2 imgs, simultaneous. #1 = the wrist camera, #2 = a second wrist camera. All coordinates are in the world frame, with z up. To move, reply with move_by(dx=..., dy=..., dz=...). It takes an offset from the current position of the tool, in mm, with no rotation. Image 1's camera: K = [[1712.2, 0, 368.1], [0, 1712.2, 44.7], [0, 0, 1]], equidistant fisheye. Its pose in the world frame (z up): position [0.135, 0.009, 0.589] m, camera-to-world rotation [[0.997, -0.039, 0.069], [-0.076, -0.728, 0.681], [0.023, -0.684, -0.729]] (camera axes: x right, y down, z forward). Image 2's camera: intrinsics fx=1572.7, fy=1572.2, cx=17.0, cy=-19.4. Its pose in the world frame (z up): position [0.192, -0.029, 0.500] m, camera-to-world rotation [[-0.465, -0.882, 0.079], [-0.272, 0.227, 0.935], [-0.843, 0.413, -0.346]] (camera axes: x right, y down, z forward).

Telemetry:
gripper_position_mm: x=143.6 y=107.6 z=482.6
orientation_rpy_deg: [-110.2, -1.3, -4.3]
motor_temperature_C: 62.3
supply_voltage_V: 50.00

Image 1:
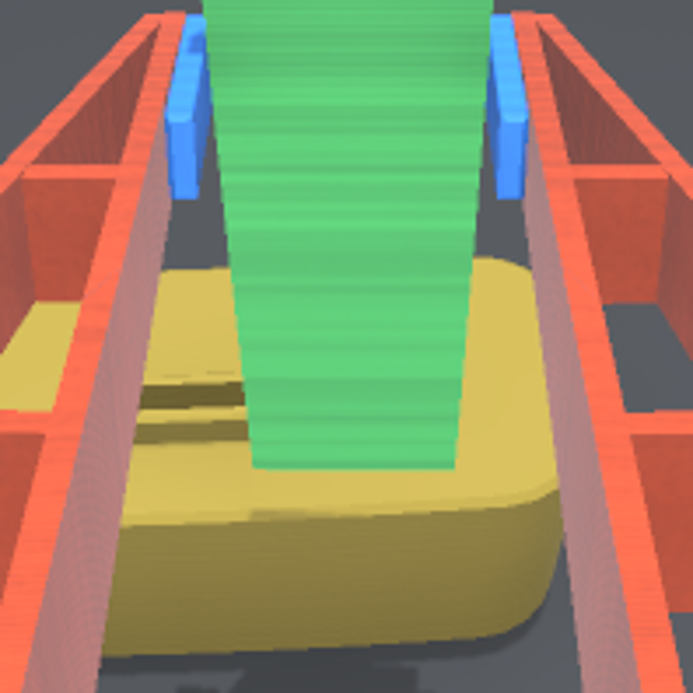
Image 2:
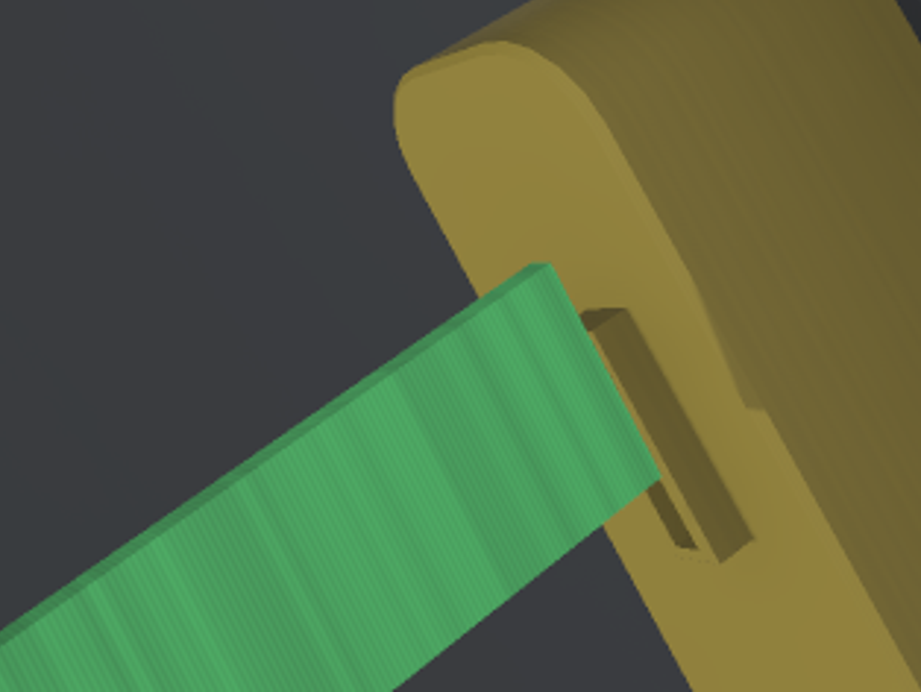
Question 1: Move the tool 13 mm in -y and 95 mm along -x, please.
move_by(dx=-95.0, dy=-13.0, dz=0.0)
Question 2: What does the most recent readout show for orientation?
[-110.2, -1.3, -4.3]
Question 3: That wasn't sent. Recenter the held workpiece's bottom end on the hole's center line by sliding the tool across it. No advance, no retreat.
move_by(dx=-13.9, dy=14.6, dz=0.0)
